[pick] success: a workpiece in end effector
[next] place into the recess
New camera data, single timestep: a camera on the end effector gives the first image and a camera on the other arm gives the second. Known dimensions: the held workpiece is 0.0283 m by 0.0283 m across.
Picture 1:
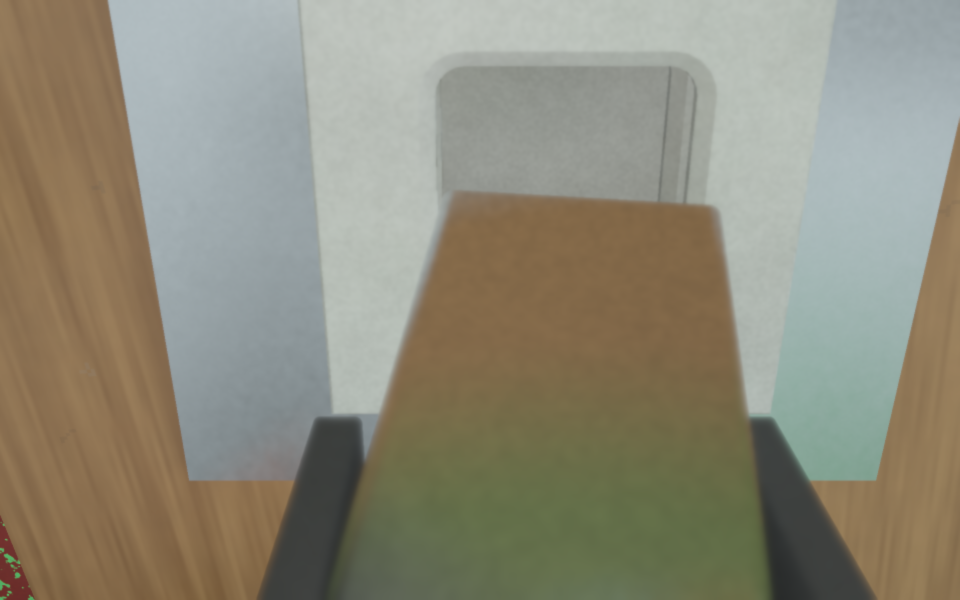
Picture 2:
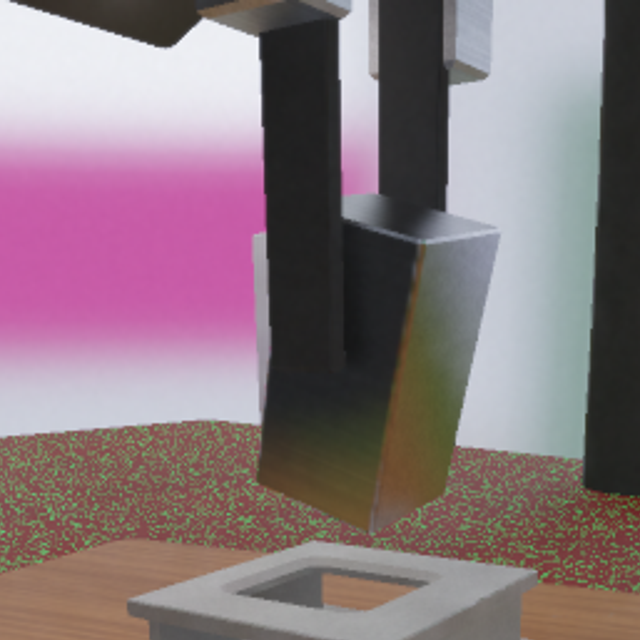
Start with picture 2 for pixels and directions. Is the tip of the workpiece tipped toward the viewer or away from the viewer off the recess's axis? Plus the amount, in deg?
Away, 16°
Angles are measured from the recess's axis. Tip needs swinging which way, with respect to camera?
Toward the camera.
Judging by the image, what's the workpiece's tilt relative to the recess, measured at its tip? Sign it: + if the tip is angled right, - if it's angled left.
-9°
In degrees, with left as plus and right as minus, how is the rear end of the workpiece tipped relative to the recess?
-9°
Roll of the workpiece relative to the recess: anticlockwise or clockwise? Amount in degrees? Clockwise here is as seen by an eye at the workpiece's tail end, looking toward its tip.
0°
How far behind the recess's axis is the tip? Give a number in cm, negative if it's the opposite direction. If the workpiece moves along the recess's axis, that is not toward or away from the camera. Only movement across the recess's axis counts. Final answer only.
-0.34
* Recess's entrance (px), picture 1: (563, 198)
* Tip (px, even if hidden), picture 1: (573, 300)
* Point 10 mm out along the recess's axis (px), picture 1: (570, 223)
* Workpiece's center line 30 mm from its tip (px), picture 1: (555, 527)
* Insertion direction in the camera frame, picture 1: [0.00, -0.41, 0.91]
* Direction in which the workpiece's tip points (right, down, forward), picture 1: [0.13, -0.65, 0.75]
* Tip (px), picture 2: (351, 489)
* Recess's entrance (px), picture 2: (332, 581)
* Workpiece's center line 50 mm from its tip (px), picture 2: (394, 224)
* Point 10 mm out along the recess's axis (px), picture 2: (331, 534)
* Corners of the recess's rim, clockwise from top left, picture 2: (221, 588), (314, 557), (438, 574), (354, 611)
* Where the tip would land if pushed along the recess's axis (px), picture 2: (352, 585)
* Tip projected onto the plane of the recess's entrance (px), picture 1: (558, 237)
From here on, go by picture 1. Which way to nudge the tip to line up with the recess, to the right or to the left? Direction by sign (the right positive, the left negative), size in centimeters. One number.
0.19
